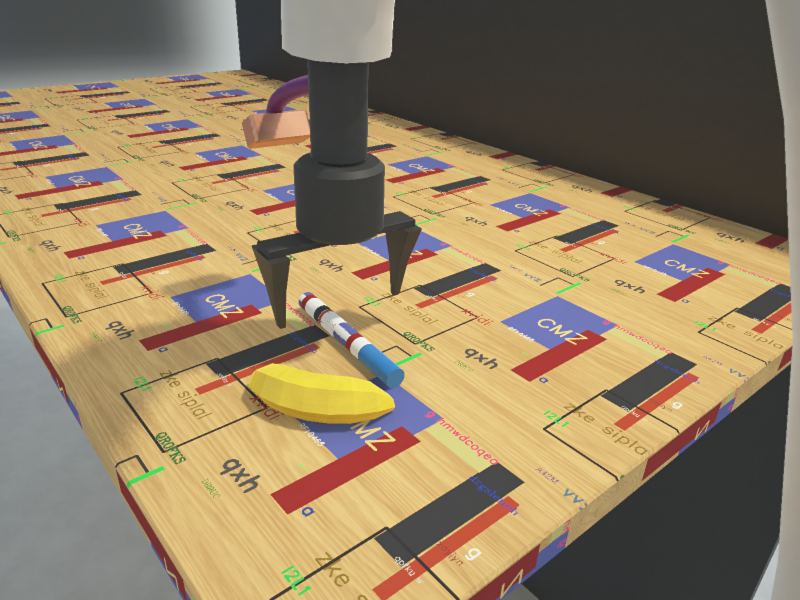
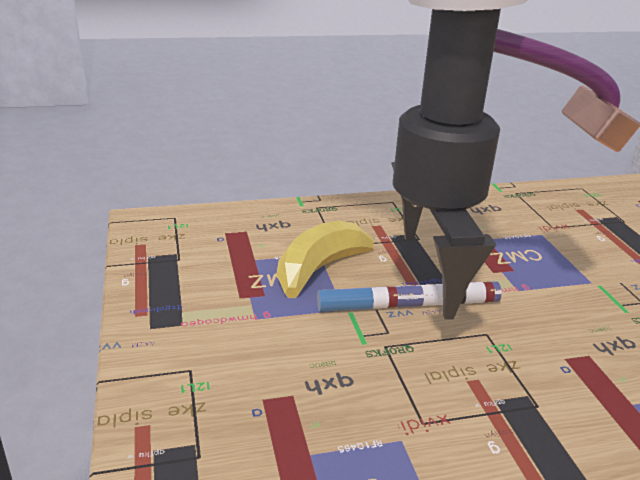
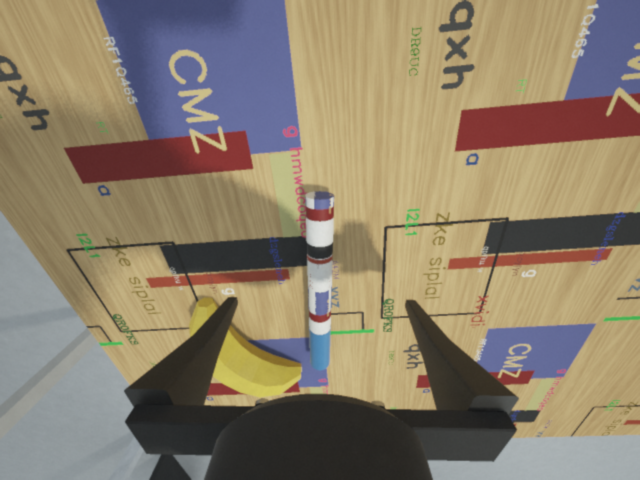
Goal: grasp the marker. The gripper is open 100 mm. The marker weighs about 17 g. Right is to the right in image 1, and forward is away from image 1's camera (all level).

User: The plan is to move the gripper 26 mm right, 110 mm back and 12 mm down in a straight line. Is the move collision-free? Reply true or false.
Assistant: false
